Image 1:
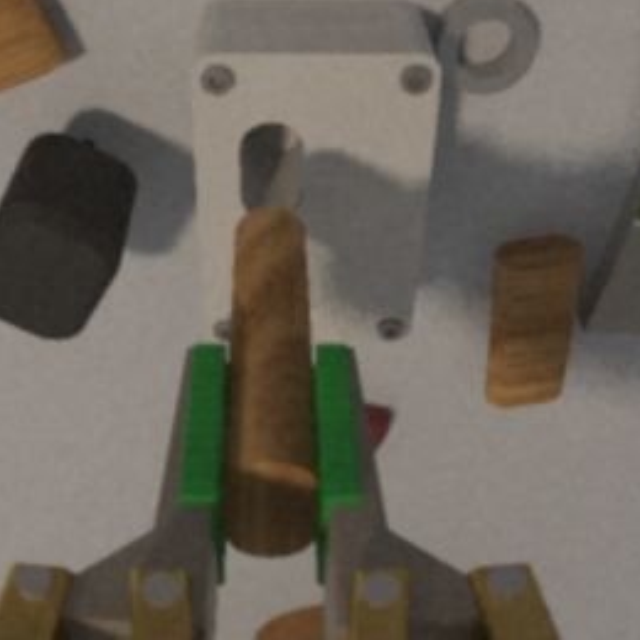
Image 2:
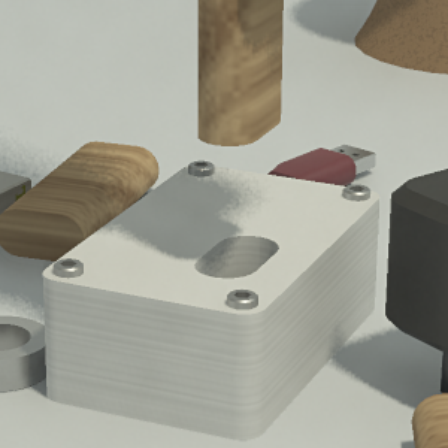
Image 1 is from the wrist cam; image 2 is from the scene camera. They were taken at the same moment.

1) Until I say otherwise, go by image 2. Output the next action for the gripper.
It's lined up and straight, so slide it straight in.
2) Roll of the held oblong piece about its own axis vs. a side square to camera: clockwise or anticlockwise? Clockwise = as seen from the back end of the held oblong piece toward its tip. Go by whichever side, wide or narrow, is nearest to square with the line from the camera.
clockwise
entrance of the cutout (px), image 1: (271, 173)
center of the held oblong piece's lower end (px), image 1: (270, 259)
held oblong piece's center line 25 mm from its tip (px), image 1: (270, 352)
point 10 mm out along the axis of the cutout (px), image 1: (271, 199)
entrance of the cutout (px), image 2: (237, 256)
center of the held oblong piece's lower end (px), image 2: (239, 128)
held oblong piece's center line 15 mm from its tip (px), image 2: (240, 61)
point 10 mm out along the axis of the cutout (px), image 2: (237, 214)
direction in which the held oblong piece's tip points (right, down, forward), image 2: [-0.01, 0.90, 0.43]
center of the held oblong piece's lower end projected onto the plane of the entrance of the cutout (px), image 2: (237, 257)
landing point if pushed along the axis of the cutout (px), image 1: (270, 172)
